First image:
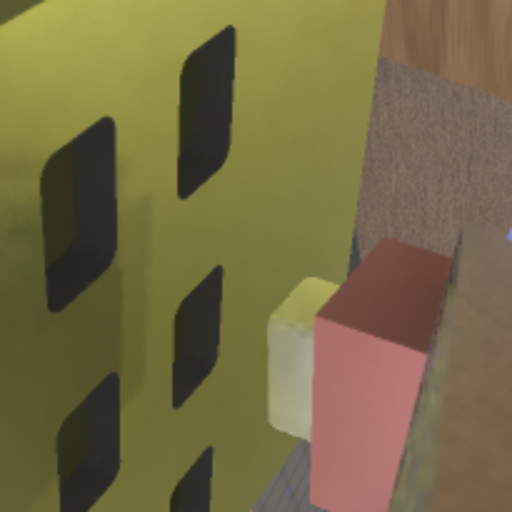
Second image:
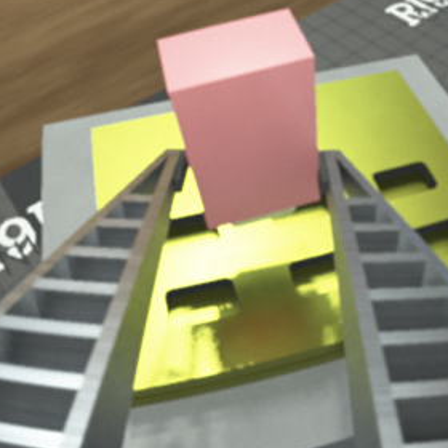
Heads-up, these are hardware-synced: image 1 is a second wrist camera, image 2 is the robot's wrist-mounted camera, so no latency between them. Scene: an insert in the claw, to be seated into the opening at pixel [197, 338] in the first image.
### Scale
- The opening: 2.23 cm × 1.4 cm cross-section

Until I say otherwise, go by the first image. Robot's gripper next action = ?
Tilt the insert's tail end 2.4 degrees down in the image and 4.5 degrees away from the camera, pivoting on its leading end. Shift the insert 3.2 mm down in the image and 21.0 mm away from the camera. Then push it straight in.
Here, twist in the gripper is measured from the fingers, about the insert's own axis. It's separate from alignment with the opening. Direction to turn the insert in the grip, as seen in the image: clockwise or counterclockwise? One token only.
clockwise
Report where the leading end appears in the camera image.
[288, 351]
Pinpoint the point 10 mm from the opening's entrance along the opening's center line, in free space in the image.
[254, 361]
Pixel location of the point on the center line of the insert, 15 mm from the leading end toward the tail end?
[389, 387]
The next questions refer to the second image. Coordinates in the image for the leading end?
[259, 206]
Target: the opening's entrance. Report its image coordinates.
[300, 206]
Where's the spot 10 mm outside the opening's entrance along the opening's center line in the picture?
[300, 187]
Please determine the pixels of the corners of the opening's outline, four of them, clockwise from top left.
[263, 198], [323, 184], [337, 214], [274, 229]
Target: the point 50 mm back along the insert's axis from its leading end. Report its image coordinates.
[237, 81]
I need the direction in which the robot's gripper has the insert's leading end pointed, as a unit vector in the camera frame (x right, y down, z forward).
[0.10, 0.71, 0.70]
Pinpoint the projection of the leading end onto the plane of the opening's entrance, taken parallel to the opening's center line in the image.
[260, 246]
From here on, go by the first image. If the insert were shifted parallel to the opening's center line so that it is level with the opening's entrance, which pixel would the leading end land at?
[153, 296]
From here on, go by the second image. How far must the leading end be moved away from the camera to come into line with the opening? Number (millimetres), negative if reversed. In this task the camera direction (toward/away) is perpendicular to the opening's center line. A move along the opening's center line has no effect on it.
16.9
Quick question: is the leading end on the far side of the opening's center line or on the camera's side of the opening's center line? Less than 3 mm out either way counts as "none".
Camera's side
